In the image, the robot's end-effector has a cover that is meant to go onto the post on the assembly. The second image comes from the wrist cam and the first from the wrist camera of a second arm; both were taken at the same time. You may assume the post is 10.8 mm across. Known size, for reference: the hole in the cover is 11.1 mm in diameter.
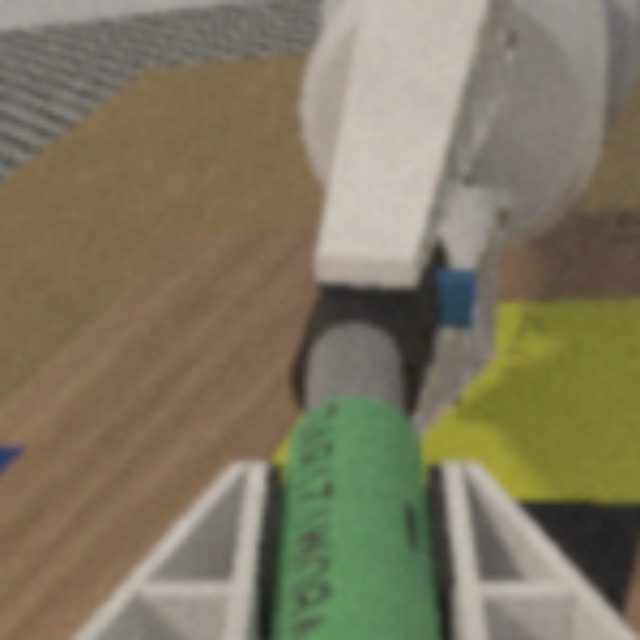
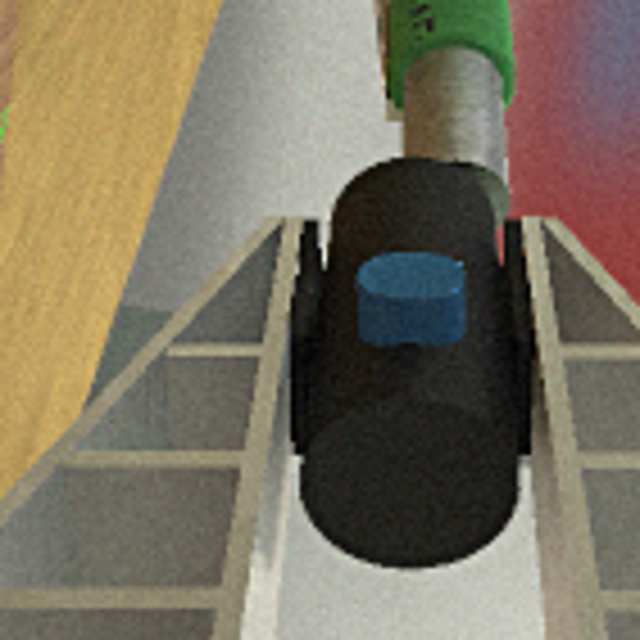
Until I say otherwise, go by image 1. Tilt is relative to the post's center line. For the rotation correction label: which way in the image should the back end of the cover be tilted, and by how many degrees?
Left, 9°
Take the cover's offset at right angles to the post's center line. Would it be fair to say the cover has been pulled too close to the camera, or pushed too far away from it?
pushed
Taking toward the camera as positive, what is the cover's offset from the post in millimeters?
-4.2 mm
